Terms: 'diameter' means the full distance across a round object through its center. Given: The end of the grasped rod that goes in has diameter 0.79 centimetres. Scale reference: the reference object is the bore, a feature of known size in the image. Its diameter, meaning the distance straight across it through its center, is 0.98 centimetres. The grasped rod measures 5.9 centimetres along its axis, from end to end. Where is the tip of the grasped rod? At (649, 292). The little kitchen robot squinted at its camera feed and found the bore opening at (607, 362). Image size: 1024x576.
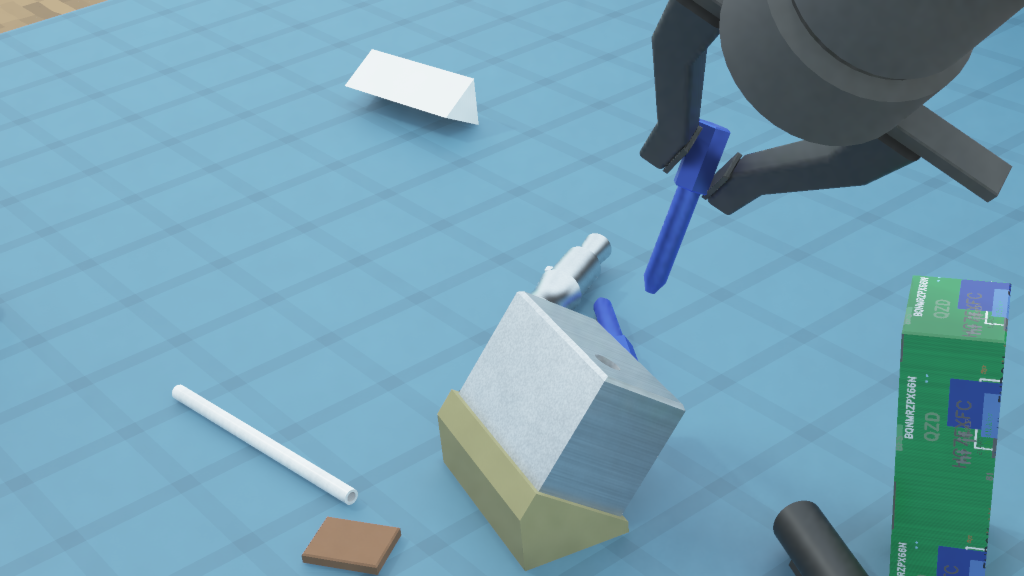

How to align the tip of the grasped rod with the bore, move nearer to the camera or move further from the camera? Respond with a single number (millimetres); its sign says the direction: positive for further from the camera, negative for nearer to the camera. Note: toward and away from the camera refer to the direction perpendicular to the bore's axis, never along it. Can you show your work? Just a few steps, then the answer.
Tip at (649, 292), bore at (607, 362)
Gap along the axis ≈ 28.0 mm
Pushed straight in, it lands at (607, 363)
Its miss has a component of 1.1 px nearer to the camera
Scale that way ≈ 0.63 px/mm
Offset = 1.1 / 0.63 = 1.7 mm
Final answer: 1.7

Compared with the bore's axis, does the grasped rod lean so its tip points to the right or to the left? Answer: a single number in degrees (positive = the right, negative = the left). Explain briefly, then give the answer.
Tip at (649, 292)
50 mm back along its center line: (704, 150)
If it were straight, that would be at (728, 161)
The difference has a component of 25.9 px to the left
At about 3.1 px/mm, that's 25.9 / 3.1 = 8.4 mm
Its rear end leans asin(8.4 / 50) = 10° that way, so its tip points to the right
Final answer: 10
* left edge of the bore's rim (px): (595, 354)
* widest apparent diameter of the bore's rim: 29 px
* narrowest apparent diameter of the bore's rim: 6 px
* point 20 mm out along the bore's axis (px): (637, 311)
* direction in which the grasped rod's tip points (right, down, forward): [-0.33, 0.92, 0.22]
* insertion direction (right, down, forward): [-0.49, 0.85, 0.20]
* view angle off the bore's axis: 78 degrees
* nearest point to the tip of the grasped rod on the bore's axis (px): (649, 291)
